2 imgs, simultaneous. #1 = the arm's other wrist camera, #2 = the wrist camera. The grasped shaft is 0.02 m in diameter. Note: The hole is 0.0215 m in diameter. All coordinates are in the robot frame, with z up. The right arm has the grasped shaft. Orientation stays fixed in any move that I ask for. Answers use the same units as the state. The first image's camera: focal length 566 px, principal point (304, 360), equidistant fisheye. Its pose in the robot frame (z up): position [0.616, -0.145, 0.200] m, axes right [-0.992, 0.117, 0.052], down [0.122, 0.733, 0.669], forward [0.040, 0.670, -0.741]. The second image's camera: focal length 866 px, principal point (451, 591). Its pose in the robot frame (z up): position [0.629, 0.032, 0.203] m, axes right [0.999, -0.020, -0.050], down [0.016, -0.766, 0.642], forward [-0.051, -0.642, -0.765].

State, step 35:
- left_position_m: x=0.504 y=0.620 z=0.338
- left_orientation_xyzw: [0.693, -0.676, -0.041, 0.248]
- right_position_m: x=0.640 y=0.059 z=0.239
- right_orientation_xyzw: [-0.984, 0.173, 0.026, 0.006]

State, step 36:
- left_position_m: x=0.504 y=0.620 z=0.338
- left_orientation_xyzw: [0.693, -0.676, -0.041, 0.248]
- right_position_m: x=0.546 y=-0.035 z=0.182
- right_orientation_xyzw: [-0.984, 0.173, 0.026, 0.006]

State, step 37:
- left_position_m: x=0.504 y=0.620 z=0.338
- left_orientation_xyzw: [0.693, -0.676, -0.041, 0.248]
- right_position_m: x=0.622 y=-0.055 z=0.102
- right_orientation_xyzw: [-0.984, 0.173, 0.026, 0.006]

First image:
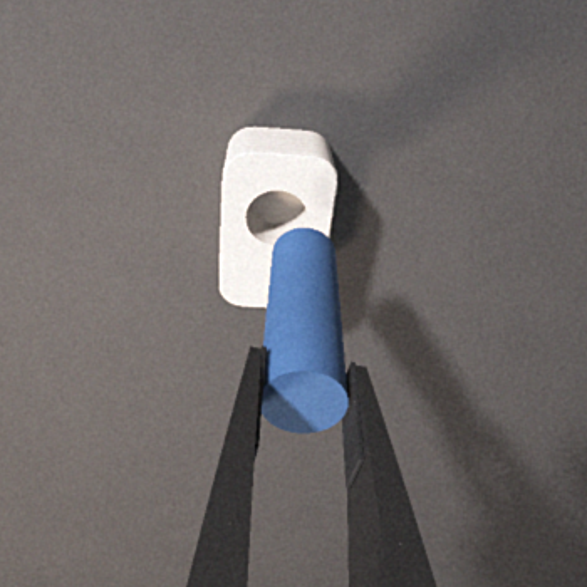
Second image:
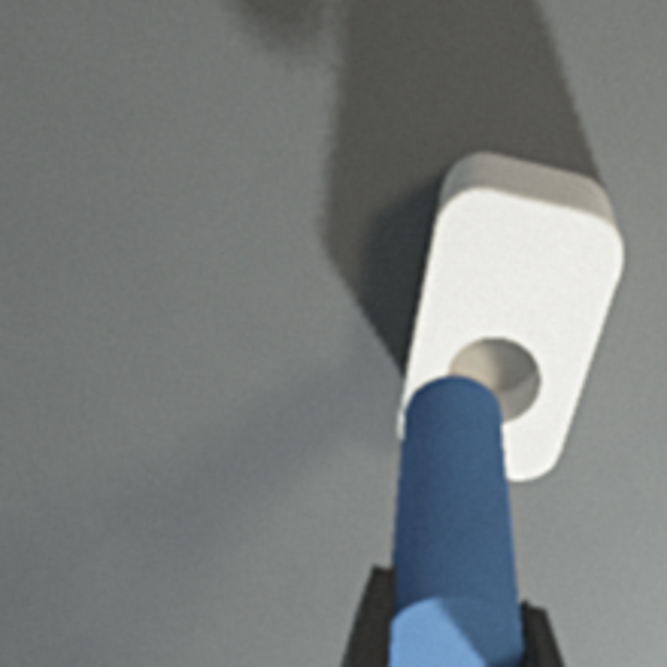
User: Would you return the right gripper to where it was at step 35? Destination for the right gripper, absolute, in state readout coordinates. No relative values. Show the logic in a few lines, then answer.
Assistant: Now at x=0.622 y=-0.055 z=0.102
Move by x=0.018 y=0.114 z=0.137
x: 0.622 + 0.018 = 0.640
y: -0.055 + 0.114 = 0.059
z: 0.102 + 0.137 = 0.239
So: x=0.640 y=0.059 z=0.239
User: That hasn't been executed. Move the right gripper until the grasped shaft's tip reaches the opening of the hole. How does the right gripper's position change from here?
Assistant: x=0.008 y=-0.003 z=-0.022
